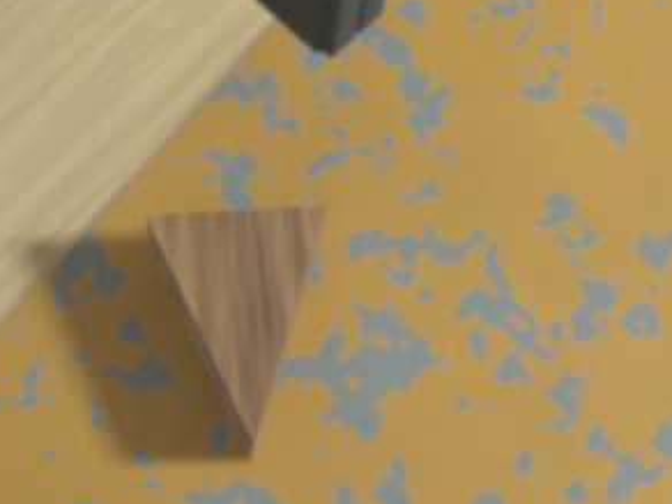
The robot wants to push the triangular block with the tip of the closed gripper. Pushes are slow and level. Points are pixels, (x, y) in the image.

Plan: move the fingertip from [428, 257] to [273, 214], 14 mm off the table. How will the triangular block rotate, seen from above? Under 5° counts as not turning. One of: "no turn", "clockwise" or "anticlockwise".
anticlockwise
